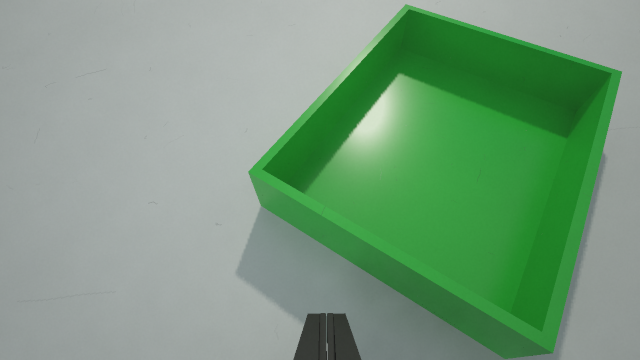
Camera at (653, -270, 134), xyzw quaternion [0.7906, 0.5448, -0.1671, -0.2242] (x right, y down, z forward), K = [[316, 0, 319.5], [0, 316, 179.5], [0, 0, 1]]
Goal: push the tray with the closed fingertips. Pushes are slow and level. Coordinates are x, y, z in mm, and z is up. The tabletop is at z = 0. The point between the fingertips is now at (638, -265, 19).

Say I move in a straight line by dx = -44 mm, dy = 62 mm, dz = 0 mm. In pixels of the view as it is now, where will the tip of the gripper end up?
(421, 169)

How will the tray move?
It slides along with almost no turn.
